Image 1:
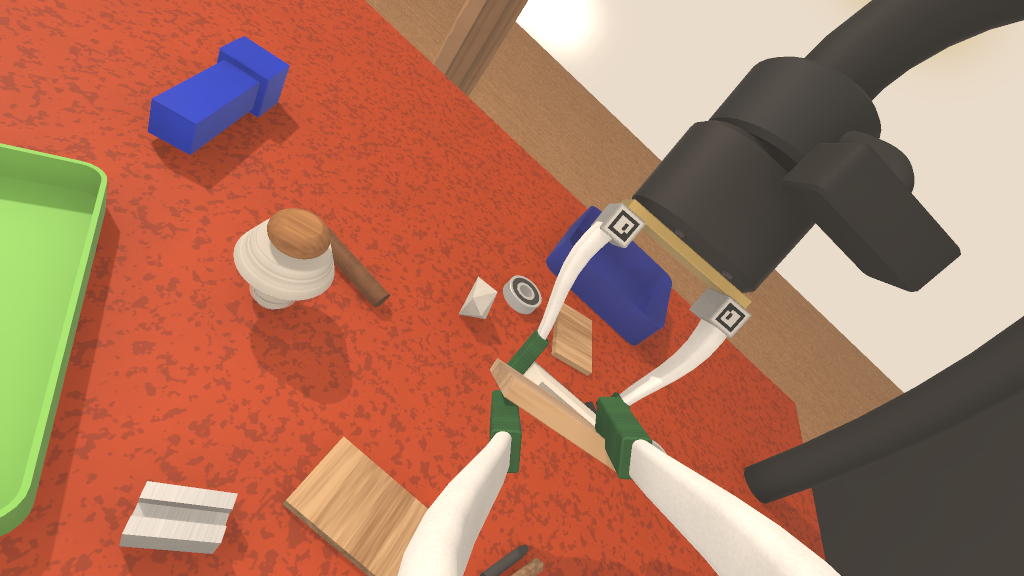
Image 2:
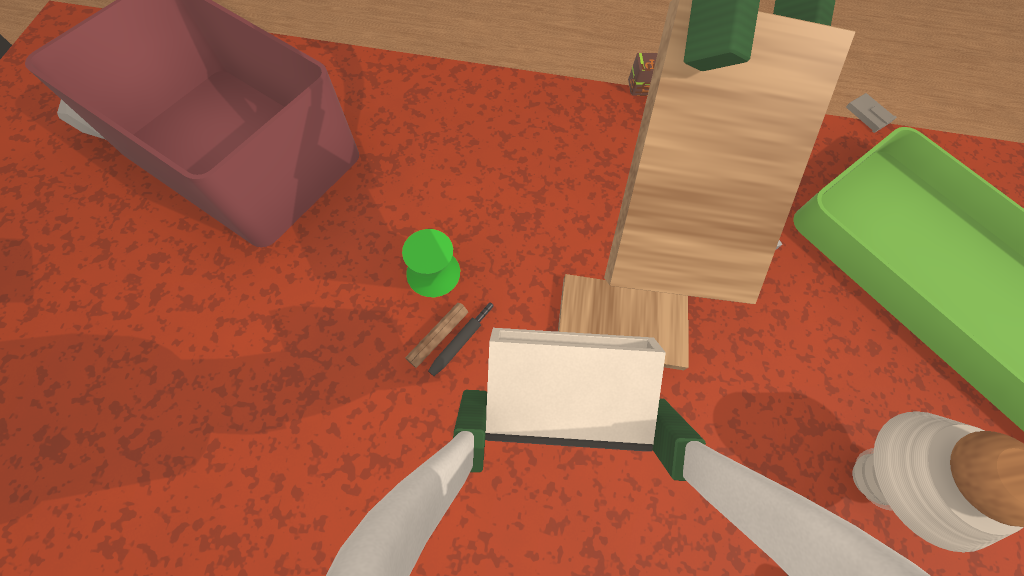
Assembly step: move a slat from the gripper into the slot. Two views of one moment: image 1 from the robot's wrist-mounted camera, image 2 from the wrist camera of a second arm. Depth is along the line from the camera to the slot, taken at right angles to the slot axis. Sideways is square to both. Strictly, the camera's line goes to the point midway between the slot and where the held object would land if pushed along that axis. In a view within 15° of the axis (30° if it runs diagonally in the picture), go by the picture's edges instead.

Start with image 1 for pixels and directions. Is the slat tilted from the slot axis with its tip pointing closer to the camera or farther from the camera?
Farther

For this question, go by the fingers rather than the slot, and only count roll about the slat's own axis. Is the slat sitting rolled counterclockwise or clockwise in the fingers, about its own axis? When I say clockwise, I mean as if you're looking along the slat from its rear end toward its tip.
Clockwise

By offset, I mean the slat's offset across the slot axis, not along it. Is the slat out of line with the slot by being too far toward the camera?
Yes

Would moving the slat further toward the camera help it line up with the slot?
No

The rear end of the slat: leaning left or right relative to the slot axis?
Right

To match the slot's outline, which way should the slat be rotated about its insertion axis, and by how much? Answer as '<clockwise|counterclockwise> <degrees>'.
clockwise 7

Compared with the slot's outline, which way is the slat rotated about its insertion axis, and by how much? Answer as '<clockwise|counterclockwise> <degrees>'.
counterclockwise 7
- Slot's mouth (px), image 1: [569, 415]
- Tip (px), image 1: [533, 390]
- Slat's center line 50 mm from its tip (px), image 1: [554, 412]
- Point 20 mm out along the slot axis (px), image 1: [579, 431]
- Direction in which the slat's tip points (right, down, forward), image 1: [-0.11, 0.06, 0.99]
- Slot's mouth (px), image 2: [575, 339]
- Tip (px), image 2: [679, 291]
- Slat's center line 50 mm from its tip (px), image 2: [732, 117]
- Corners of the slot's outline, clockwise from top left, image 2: [500, 330], [647, 339], [654, 348], [498, 339]
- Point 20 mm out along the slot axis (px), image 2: [580, 276]
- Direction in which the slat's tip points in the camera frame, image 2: [-0.15, 0.93, 0.34]
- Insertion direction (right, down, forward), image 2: [-0.05, 0.97, 0.23]
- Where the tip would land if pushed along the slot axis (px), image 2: [671, 345]
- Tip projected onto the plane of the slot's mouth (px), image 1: [527, 379]
